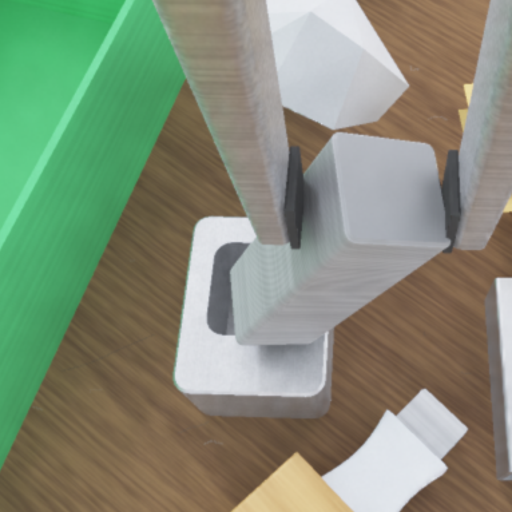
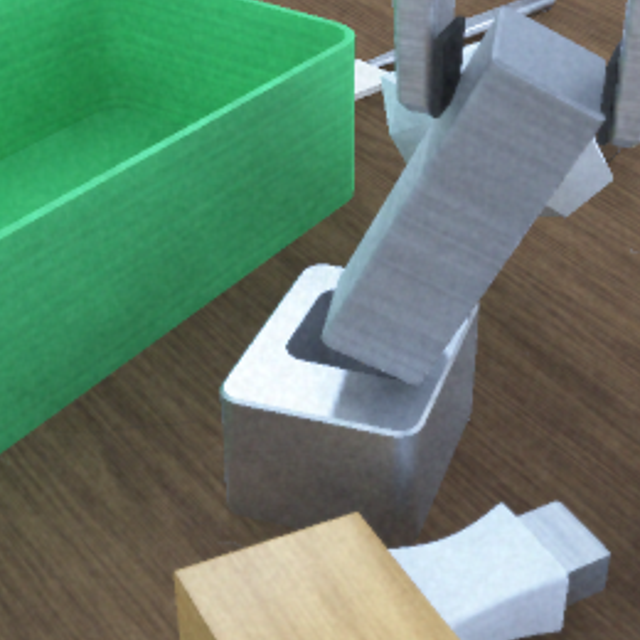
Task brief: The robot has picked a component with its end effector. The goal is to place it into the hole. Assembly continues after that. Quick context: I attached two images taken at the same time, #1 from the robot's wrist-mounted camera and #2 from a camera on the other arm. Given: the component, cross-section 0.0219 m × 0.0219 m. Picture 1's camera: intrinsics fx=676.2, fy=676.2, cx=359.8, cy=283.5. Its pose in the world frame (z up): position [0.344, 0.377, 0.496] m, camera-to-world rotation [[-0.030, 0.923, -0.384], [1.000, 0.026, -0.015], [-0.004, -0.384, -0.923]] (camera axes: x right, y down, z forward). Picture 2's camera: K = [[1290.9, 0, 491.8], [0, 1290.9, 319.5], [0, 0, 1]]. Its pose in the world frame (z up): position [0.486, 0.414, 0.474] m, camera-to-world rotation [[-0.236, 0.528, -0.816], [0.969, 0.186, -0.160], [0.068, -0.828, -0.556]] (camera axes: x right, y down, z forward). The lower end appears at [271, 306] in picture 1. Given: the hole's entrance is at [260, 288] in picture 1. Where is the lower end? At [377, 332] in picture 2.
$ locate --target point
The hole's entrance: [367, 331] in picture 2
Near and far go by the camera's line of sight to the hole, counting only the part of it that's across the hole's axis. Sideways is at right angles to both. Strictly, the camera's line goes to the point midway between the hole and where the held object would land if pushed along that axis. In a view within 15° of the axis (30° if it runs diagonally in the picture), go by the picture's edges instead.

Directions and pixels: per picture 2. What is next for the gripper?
Tilt the component's upper end 24.2 degrees left and 8.4 degrees away from the camera, pivoting on its lower end. Twist it 10.5 degrees clockwise, as seen from its upper end. Move the component 8.4 mm away from the camera. Then slide it straight in.

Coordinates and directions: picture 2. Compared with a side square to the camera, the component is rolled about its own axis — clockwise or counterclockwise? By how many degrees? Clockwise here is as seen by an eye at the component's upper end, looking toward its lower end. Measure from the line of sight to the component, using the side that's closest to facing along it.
12.4 degrees counterclockwise

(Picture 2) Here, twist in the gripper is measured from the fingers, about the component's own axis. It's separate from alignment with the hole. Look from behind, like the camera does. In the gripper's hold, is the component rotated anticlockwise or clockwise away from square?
It's rotated anticlockwise by 10.4 degrees.

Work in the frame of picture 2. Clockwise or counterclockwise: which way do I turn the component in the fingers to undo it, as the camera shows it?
clockwise
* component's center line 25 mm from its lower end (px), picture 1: [304, 274]
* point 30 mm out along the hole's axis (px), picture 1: [242, 241]
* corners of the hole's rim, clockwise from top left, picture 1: [215, 241], [313, 244], [307, 337], [204, 334]
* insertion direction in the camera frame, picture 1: [0.00, 0.38, 0.92]
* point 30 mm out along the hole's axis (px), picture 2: [369, 205]
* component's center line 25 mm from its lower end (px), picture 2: [433, 246]
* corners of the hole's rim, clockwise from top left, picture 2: [325, 284], [450, 308], [412, 383], [277, 356]
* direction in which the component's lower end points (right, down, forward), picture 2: [-0.48, 0.66, 0.57]
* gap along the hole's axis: 5.5 mm
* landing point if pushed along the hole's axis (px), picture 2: [376, 355]
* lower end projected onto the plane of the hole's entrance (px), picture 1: [274, 313]

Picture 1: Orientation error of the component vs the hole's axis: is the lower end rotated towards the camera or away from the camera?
away

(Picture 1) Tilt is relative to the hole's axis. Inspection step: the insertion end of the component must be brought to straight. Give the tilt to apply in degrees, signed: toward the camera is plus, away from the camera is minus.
10.8°

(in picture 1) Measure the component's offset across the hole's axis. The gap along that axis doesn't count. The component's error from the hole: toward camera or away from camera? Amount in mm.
Toward camera, 8.6 mm.

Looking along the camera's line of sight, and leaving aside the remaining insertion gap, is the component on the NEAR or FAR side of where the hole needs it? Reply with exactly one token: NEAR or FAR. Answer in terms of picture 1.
NEAR
